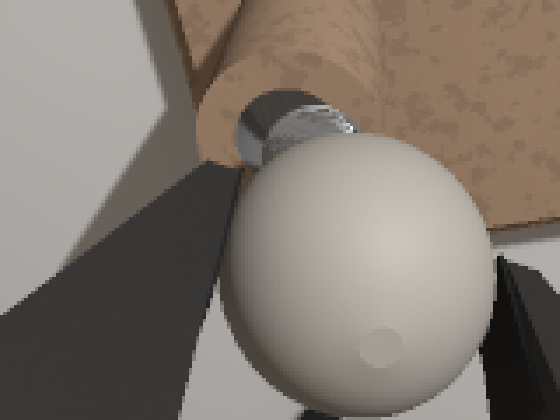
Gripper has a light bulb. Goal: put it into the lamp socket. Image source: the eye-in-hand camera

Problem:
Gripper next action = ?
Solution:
Swing the light bulb's back end 10 degrees to the left and 7 degrees further from the camera, pivoting on its leading end. Shift the light bulb 4.4 mm to the left and 3.8 mm further from the camera. Then slide it straight in.
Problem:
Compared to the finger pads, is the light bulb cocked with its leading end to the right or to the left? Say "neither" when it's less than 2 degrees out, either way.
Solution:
left
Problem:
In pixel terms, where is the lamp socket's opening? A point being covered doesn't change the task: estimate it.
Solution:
x=288, y=138
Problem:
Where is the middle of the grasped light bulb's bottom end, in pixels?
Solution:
x=313, y=153
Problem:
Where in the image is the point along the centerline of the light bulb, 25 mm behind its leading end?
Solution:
x=338, y=224
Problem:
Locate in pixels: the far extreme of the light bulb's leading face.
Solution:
x=307, y=198
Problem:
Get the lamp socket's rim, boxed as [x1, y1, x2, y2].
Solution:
[236, 88, 342, 185]
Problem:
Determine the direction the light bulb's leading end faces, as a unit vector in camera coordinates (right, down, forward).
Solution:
[-0.05, -0.22, 0.97]
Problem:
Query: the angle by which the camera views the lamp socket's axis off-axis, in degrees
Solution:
27
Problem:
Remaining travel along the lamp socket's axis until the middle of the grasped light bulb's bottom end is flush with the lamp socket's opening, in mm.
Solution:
11.4 mm
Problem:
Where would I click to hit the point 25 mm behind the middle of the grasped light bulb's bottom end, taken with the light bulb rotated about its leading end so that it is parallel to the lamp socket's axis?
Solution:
x=303, y=239
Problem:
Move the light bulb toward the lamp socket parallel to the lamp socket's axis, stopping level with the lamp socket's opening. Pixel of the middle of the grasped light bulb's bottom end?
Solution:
x=317, y=121
